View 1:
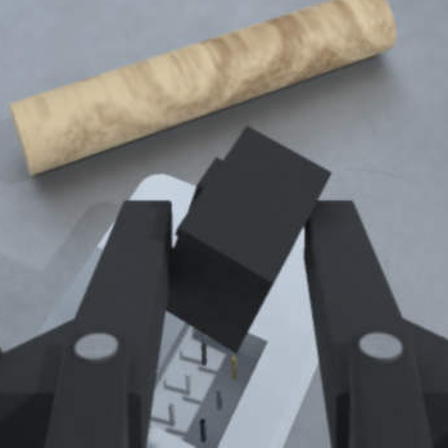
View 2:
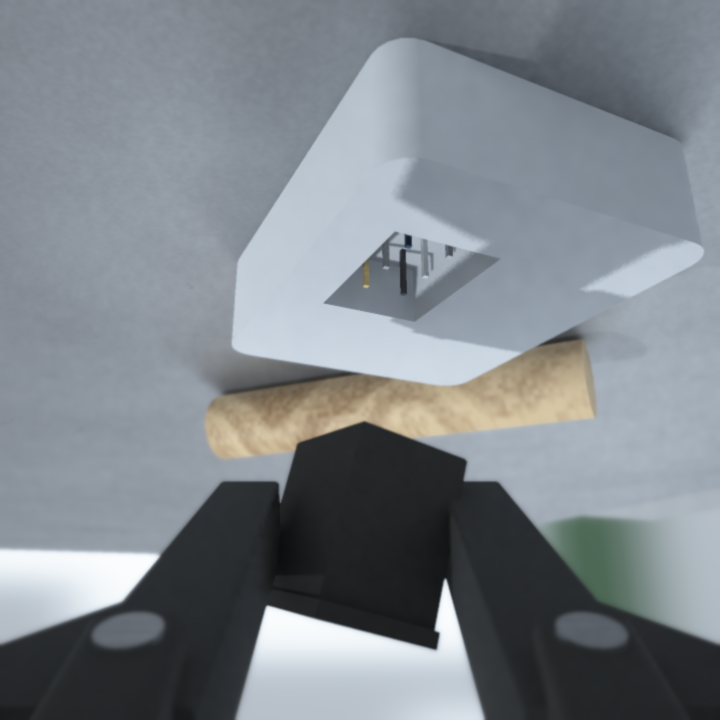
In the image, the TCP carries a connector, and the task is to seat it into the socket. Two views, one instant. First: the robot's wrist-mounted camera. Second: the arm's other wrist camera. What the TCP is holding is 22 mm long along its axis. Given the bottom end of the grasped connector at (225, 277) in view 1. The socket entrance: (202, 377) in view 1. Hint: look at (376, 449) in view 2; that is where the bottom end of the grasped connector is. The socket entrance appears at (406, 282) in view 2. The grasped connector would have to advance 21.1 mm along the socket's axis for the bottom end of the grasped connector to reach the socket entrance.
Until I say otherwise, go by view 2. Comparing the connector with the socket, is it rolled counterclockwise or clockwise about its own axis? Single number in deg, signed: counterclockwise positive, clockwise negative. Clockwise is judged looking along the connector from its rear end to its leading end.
-1
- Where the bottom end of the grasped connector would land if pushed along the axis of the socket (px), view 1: (226, 343)
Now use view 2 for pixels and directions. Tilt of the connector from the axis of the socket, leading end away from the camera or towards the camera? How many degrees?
Away, 1 deg
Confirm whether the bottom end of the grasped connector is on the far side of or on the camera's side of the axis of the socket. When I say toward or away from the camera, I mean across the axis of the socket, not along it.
Far side
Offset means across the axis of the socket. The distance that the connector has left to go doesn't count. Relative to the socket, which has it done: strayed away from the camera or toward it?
away
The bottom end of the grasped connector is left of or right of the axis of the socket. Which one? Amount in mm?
Left, 4 mm
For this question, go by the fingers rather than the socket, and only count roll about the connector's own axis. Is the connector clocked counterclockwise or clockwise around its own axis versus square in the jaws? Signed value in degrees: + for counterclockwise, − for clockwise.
-26
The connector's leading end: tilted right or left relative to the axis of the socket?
Right
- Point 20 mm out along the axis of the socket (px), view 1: (199, 316)
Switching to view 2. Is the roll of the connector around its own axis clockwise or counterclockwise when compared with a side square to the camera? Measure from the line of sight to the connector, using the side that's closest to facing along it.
Clockwise
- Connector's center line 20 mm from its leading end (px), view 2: (338, 608)
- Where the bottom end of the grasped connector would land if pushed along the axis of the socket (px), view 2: (375, 302)
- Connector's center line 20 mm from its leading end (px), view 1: (255, 205)
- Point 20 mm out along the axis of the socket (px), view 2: (410, 428)
